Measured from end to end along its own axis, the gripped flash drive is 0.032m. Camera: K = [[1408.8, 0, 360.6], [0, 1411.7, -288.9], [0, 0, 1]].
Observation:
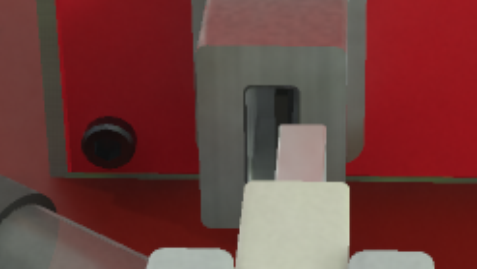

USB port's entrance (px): (272, 139)
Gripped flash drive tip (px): (302, 173)
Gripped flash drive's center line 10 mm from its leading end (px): (298, 246)
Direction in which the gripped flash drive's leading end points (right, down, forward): [0.00, -0.36, 0.93]
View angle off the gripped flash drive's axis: 39°
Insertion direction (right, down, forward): [0.00, -0.35, 0.94]
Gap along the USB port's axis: 0.58 cm
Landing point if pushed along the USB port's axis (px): (305, 136)
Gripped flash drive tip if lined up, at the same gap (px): (268, 177)
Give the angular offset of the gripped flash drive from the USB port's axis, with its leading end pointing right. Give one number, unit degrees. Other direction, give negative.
0
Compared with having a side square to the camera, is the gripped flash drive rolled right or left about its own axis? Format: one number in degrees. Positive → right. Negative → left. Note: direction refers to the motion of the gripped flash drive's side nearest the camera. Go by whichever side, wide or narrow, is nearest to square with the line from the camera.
-3
